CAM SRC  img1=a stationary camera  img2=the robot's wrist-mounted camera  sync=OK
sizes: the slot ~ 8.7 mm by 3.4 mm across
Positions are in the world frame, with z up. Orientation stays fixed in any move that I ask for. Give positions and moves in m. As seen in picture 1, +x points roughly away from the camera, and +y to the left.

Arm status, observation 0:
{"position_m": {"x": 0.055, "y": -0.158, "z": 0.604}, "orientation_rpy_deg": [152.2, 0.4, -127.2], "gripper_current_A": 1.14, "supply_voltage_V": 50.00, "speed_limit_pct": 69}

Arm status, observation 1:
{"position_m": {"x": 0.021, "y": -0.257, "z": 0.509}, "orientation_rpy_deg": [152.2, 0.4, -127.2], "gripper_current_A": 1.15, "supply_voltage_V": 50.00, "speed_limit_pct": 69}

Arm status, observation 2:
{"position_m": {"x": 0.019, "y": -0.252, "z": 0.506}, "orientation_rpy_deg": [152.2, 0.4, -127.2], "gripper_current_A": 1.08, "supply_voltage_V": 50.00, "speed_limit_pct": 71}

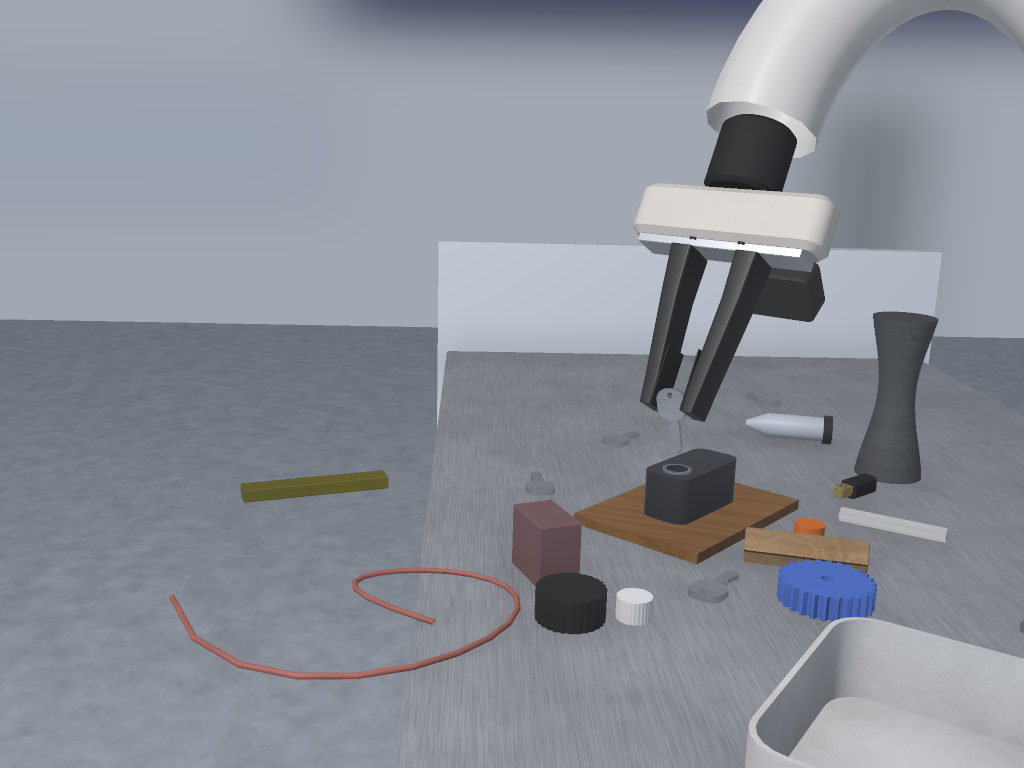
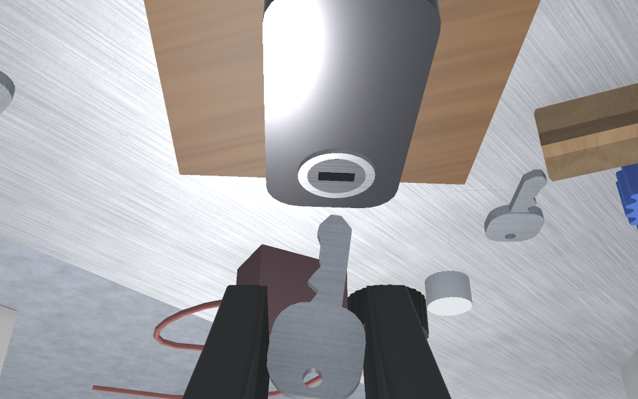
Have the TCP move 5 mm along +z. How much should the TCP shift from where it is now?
{"x": 0.000, "y": 0.000, "z": 0.005}
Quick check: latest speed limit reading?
71%
